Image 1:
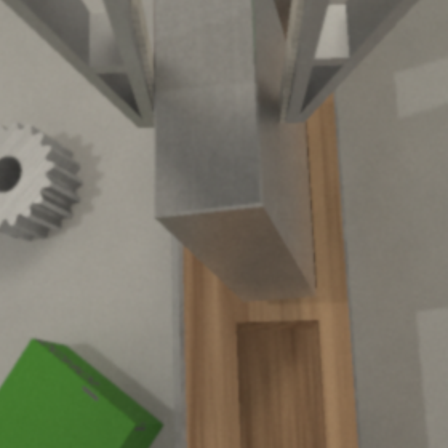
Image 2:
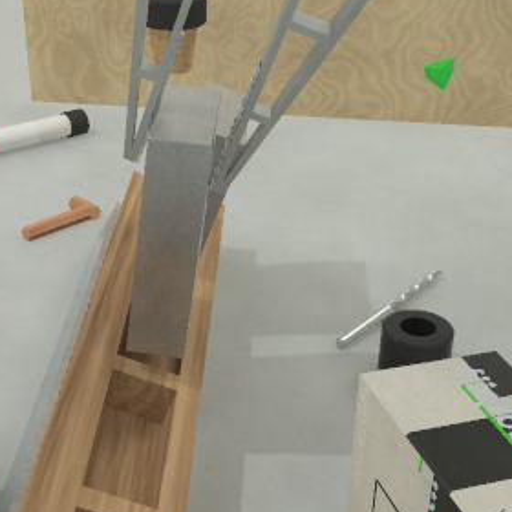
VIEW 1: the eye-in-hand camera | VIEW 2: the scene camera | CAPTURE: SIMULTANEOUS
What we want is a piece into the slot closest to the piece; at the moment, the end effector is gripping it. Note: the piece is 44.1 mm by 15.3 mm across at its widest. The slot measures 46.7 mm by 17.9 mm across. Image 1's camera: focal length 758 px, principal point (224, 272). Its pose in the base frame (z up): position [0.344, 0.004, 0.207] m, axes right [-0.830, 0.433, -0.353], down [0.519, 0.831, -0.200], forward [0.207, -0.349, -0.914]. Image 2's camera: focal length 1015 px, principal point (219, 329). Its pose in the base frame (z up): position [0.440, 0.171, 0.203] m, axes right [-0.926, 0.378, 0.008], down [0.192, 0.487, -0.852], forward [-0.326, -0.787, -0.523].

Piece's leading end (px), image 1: (274, 200)
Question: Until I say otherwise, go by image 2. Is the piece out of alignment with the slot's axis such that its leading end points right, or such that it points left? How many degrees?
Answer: 13 degrees right
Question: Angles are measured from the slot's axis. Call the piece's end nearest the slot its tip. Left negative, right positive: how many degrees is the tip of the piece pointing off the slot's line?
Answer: 13°
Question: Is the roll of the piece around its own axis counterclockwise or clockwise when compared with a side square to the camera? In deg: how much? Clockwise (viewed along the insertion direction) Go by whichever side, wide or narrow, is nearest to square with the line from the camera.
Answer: 2 degrees clockwise
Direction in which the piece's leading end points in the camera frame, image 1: [0.24, 0.24, 0.94]
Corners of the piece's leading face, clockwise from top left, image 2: (145, 274), (195, 282), (183, 359), (125, 351)
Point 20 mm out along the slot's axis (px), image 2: (180, 263)
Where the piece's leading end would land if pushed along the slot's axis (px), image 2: (157, 329)
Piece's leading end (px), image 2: (163, 314)
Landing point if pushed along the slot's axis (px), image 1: (273, 207)
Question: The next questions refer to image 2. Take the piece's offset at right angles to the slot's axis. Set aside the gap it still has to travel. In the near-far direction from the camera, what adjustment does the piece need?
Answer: Move it farther from the camera.
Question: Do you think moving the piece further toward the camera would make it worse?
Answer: Yes
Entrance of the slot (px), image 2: (157, 320)
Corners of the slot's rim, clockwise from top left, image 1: (227, 93), (304, 90), (316, 288), (234, 290)
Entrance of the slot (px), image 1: (270, 187)
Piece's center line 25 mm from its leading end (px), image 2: (173, 234)
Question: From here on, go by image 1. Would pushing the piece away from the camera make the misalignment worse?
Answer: No
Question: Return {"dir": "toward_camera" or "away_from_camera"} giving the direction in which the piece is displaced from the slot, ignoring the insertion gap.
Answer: {"dir": "toward_camera"}
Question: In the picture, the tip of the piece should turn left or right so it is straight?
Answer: left
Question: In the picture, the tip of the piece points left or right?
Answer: right
